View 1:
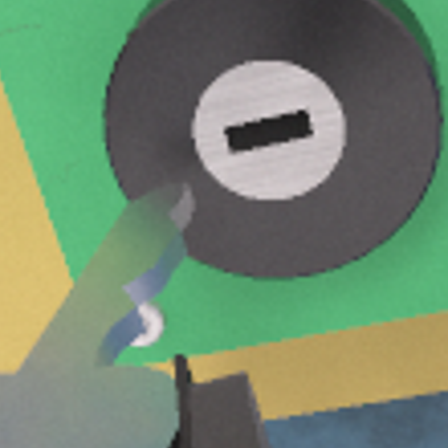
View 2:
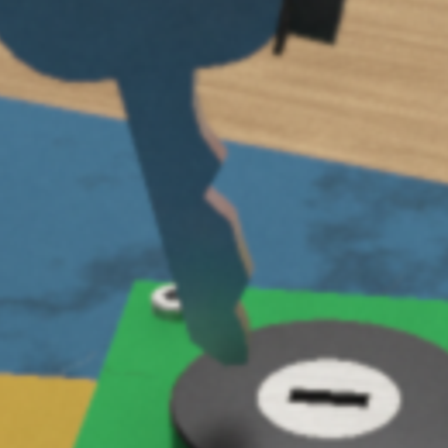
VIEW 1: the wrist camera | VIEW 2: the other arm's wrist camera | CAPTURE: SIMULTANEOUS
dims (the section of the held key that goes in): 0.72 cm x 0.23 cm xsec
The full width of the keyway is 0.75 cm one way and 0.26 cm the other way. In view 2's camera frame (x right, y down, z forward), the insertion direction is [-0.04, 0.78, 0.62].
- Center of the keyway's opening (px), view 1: [268, 131]
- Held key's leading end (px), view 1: [179, 194]
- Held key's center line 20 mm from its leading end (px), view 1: [100, 322]
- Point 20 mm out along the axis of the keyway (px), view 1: [248, 231]
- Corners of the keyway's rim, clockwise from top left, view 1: [223, 127], [306, 108], [314, 135], [231, 154]
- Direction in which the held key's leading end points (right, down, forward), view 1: [0.36, -0.51, 0.78]
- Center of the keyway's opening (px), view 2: [329, 398]
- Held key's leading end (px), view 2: [238, 358]
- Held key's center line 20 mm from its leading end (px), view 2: [185, 160]
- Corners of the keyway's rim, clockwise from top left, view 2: [290, 388], [370, 393], [368, 408], [287, 403]
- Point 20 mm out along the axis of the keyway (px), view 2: [331, 202]
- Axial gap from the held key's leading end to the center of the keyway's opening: 4.9 mm
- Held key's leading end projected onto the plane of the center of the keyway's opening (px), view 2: [239, 404]
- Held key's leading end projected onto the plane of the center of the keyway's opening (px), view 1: [186, 171]
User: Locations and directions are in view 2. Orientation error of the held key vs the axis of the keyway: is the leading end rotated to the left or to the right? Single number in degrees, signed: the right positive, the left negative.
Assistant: +12
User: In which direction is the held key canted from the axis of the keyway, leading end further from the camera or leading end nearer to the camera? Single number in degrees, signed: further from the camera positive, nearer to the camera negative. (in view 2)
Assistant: +1
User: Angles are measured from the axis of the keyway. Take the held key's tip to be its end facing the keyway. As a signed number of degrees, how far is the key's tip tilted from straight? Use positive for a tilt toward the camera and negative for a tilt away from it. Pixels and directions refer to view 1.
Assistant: +8°
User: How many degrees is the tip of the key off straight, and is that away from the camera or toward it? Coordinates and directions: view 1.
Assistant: 8°, toward the camera
